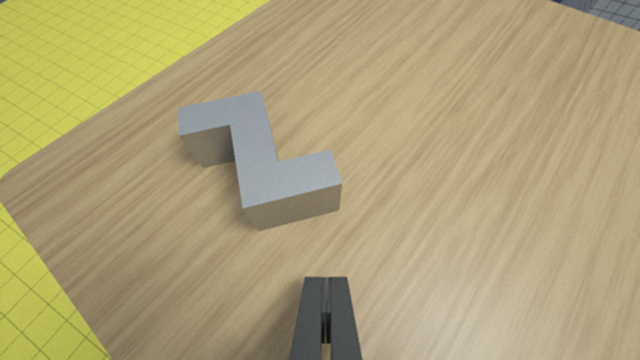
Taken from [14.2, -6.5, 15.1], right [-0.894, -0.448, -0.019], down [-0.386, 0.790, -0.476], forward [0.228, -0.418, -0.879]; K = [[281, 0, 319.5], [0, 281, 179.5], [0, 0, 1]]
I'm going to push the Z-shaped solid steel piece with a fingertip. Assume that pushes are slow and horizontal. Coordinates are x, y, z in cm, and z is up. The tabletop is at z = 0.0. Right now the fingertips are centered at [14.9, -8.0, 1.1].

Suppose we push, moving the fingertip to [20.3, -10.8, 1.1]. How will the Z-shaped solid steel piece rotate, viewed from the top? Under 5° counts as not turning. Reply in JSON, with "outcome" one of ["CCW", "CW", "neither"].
{"outcome": "CW"}

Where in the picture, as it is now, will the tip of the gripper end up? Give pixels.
[260, 198]

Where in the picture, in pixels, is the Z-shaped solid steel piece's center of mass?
[259, 159]
